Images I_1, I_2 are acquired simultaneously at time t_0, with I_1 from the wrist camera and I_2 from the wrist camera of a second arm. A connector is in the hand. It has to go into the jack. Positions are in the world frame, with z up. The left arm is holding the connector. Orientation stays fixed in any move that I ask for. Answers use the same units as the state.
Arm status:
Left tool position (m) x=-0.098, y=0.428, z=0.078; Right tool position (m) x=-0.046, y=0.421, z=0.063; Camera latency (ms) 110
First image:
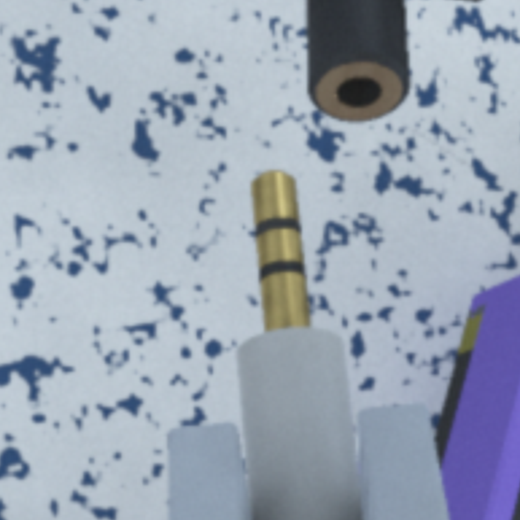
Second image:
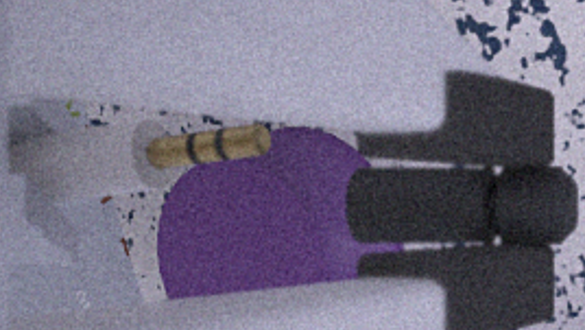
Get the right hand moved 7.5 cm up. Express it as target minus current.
x=0.000, y=0.000, z=0.075
